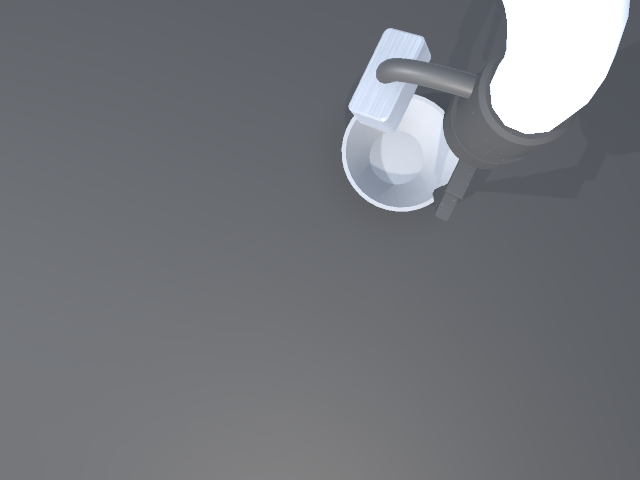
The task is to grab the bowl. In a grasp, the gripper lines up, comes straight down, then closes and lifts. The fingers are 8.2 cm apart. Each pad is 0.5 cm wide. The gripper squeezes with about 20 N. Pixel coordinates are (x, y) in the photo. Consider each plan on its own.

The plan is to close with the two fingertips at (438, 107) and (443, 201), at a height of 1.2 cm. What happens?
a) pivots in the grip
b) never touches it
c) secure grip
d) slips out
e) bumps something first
d

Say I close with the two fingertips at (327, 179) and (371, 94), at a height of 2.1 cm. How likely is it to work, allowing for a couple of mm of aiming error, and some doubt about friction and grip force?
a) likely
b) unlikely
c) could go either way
b
